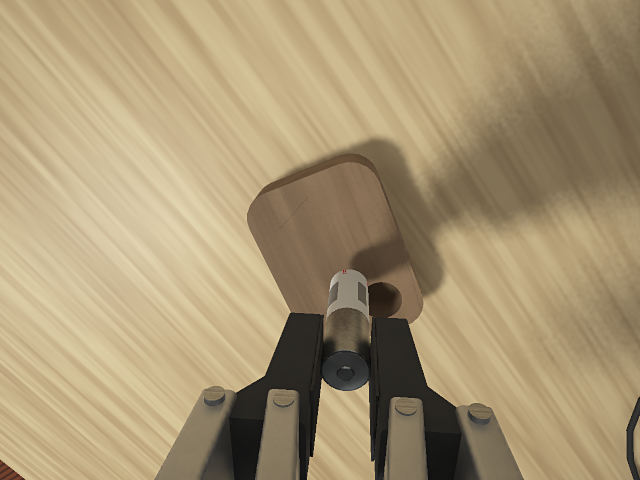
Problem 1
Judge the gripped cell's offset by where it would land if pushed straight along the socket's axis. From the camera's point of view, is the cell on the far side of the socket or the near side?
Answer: The near side

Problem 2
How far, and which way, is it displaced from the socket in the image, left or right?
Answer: 12 mm left

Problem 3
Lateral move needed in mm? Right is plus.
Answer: 12 mm
